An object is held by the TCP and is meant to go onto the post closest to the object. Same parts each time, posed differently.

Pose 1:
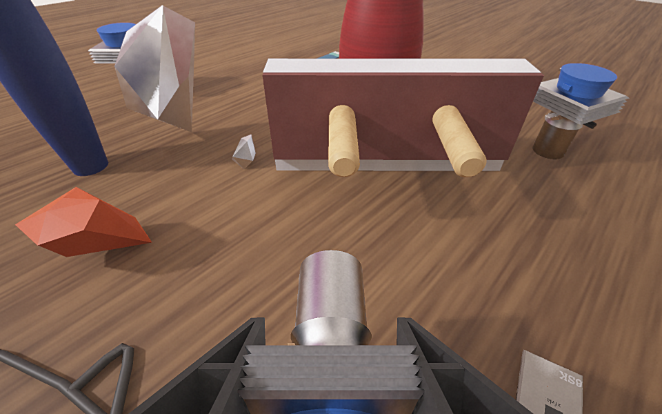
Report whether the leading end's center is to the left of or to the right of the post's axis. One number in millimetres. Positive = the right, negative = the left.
-5.4

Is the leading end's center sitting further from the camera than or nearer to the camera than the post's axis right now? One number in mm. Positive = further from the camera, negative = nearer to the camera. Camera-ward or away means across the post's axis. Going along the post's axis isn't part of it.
-0.6

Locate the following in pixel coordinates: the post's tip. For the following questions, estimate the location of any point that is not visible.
(344, 167)

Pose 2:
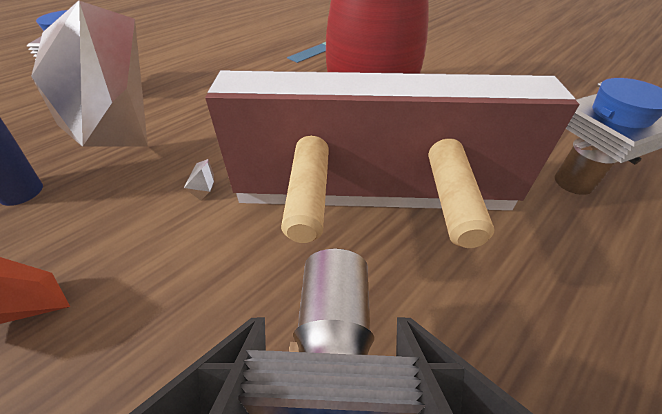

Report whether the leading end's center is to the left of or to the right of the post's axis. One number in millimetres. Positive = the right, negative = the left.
11.4

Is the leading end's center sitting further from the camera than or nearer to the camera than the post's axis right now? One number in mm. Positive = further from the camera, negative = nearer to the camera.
2.0

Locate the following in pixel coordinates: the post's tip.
(301, 233)

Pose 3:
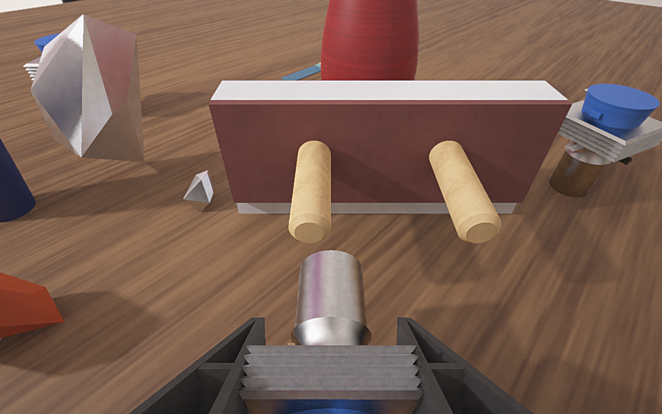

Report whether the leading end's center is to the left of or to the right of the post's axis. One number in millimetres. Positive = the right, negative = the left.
7.0

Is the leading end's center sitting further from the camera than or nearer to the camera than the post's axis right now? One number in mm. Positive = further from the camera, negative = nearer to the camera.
6.1

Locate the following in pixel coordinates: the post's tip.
(309, 233)

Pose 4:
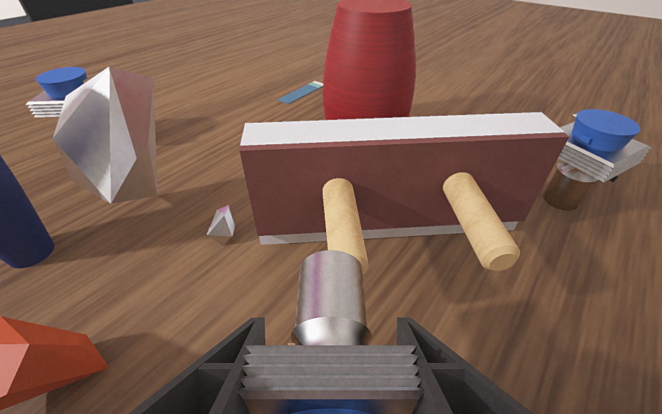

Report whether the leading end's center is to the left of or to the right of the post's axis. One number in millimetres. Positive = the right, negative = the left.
-5.9

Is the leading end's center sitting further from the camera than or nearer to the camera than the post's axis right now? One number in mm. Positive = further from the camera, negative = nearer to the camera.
-10.7

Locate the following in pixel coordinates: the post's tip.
(349, 272)

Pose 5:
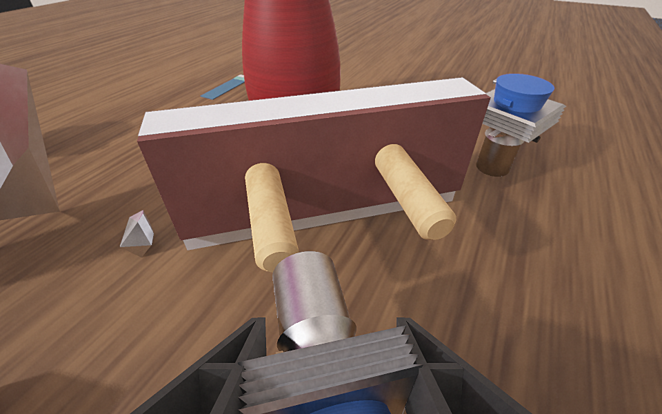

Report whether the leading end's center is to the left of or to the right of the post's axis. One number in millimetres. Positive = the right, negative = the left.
6.7

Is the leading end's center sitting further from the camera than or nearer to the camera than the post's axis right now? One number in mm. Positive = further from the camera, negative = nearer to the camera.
3.5

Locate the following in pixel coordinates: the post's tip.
(278, 262)

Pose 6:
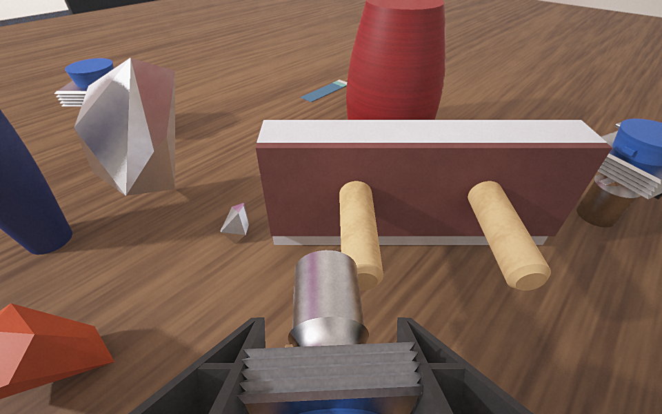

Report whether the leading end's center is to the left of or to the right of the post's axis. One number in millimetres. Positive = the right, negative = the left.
-11.4

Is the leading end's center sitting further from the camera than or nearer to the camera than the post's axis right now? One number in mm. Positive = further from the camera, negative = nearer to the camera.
-7.6

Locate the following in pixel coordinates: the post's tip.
(363, 282)

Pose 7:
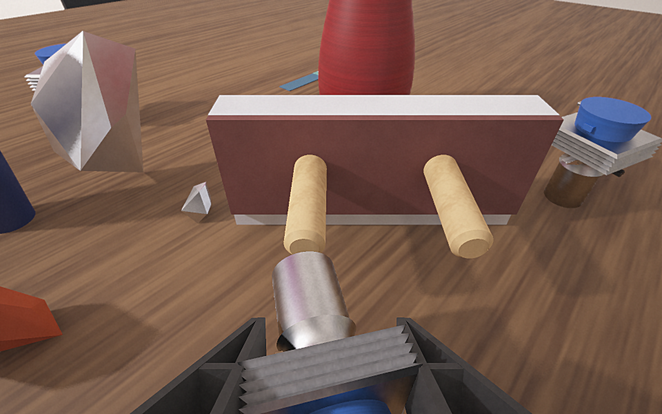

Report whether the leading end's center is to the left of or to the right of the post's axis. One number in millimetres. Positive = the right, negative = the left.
0.2

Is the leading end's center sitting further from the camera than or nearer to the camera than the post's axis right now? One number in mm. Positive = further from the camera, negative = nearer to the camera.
1.8

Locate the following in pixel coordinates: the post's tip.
(304, 248)

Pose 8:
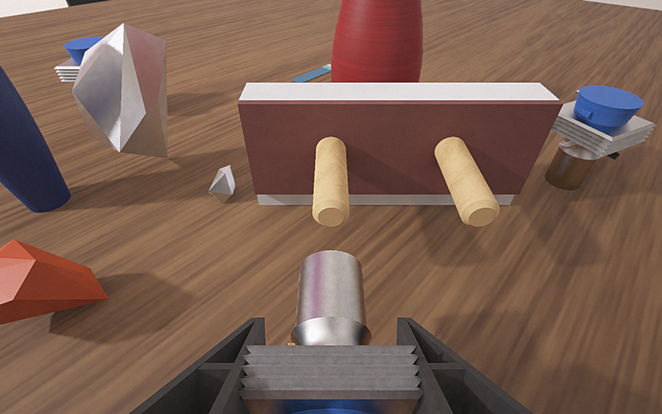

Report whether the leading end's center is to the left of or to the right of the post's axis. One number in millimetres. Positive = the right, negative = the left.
0.0

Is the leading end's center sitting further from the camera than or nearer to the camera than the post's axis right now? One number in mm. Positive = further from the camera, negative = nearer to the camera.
0.0

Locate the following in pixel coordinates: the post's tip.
(331, 217)
